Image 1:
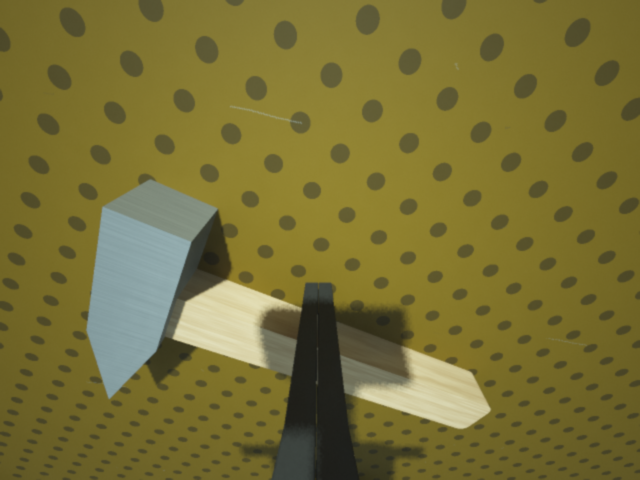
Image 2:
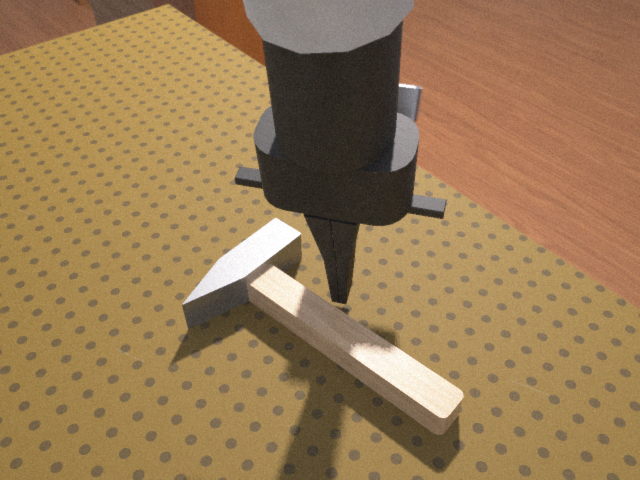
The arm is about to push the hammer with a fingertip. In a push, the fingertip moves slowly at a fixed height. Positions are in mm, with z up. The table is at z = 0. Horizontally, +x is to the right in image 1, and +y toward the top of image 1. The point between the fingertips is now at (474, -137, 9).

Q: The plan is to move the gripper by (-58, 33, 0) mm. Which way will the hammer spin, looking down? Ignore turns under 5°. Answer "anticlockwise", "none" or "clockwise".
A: anticlockwise

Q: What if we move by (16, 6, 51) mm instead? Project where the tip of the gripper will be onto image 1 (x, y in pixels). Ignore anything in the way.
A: (384, 416)
